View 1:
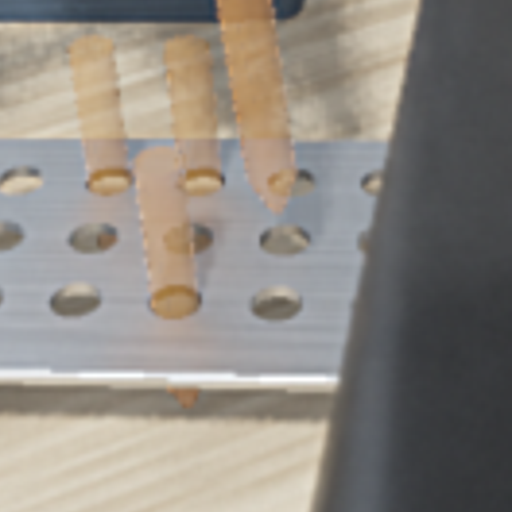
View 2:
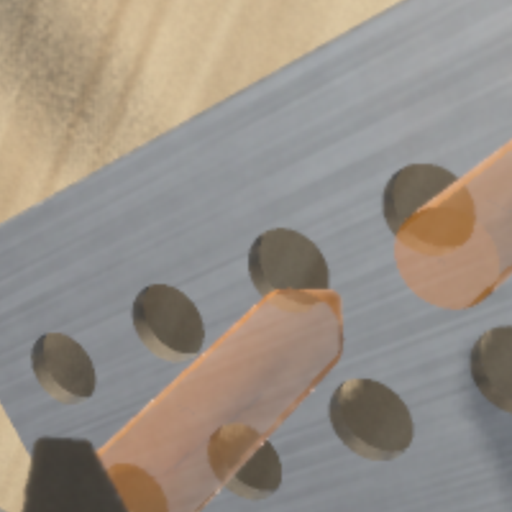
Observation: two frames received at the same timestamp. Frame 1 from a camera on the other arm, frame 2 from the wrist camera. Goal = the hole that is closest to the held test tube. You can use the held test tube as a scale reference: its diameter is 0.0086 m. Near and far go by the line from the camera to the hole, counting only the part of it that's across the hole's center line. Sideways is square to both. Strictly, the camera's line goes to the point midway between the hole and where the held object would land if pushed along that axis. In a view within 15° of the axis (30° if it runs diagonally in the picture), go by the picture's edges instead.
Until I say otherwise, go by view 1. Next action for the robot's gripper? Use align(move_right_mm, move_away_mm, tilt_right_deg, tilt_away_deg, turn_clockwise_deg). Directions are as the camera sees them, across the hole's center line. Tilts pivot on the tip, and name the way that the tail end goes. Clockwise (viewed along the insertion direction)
align(-1.3, -1.3, 4, -4, 0)
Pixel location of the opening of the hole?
(276, 303)
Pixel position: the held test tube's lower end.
(277, 210)
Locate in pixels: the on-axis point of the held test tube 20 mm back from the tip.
(262, 113)
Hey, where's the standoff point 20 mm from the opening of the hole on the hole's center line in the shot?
(270, 216)
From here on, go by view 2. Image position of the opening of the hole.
(428, 209)
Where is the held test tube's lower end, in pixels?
(330, 300)
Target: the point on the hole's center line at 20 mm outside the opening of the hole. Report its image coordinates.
(334, 281)
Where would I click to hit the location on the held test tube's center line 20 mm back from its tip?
(238, 391)
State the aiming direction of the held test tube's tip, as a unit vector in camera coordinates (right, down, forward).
[0.57, -0.37, 0.74]
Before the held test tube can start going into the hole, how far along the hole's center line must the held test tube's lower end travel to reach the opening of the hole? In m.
0.0203 m
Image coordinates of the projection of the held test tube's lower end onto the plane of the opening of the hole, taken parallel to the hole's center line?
(425, 226)
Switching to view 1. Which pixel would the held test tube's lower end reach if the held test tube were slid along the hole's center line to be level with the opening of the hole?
(283, 298)
